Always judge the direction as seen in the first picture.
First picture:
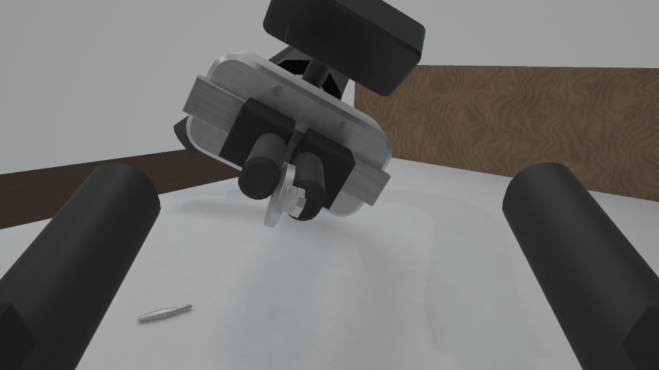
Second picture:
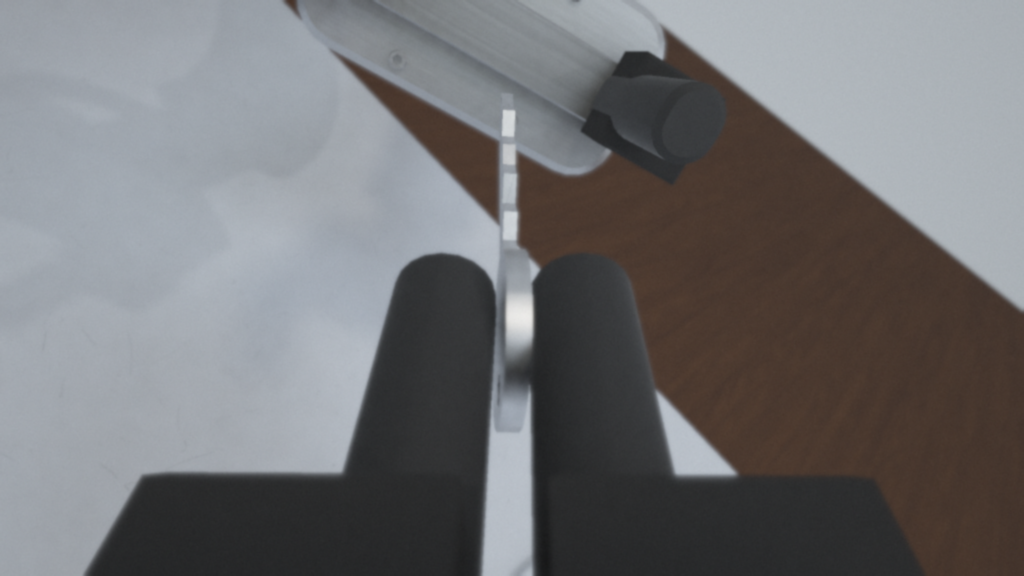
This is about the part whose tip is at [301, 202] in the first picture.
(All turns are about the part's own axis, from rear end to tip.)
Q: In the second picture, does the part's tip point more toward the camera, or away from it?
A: away

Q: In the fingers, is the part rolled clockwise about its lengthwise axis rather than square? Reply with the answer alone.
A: no
